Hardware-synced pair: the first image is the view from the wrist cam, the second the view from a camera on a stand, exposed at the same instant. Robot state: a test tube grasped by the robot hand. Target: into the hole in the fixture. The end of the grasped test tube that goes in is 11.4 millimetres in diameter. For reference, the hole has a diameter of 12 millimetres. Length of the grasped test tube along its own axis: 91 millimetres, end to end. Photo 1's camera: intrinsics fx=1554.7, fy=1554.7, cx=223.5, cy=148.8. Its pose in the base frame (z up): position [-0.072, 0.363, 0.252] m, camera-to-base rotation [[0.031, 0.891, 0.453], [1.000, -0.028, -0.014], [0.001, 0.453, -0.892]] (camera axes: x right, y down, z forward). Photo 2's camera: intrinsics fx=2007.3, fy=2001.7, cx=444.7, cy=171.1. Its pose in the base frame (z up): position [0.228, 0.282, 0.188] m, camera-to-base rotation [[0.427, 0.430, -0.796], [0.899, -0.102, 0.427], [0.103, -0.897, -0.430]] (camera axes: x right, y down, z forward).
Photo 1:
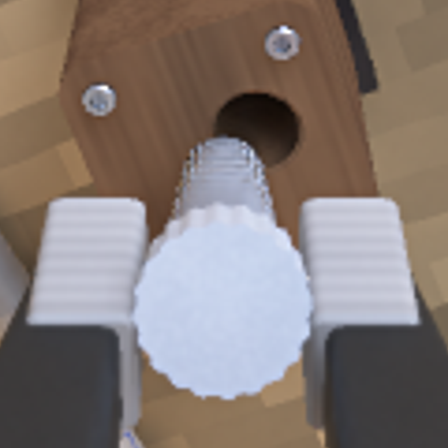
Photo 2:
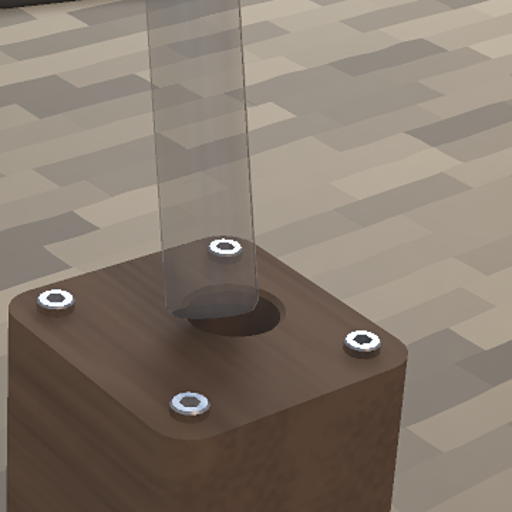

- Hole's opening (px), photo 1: (256, 133)

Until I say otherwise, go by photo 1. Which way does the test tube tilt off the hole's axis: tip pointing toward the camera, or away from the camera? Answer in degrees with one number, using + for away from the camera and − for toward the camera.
21

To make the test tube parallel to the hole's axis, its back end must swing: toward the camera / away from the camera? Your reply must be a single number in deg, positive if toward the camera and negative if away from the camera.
-21

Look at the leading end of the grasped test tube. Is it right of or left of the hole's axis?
Left

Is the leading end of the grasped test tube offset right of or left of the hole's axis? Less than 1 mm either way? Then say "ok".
Left

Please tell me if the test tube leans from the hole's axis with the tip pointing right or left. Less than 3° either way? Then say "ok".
ok

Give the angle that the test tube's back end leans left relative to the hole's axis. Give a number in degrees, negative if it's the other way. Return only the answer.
0
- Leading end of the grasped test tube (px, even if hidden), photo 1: (223, 177)
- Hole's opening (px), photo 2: (233, 309)
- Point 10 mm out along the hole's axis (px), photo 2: (237, 239)

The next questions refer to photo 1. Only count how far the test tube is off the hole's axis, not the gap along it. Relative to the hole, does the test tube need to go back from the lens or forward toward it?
Forward toward the lens, 5 mm.

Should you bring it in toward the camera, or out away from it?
In toward the camera
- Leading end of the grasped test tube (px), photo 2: (212, 311)
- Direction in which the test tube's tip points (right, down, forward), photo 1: [0.00, -0.10, 1.00]
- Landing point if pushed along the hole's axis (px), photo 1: (223, 166)
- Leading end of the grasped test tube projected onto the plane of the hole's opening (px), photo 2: (211, 334)
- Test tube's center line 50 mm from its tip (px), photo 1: (223, 232)
